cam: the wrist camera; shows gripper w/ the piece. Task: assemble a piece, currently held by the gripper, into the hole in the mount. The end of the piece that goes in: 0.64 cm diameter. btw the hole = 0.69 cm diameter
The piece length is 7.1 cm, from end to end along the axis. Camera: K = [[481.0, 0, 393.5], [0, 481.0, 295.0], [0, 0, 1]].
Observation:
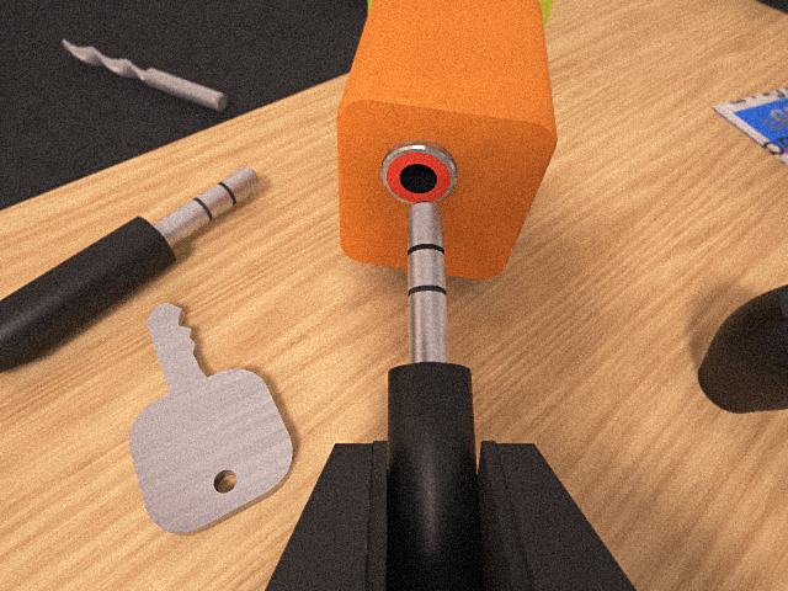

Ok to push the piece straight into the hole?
No. Tilt the piece's tail end 7° to the left and 13° nearer to the camera, pivoting on its tip. Move the piece 0.002 m to the left and 0.003 m nearer to the camera. Then slide it straight in.
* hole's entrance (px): [418, 179]
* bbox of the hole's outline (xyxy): [399, 163, 437, 193]
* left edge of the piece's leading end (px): [412, 207]
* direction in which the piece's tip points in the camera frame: [0.00, -0.93, 0.37]
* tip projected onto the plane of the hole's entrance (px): [426, 191]
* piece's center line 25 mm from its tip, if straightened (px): [410, 324]
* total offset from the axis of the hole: 0.003 m
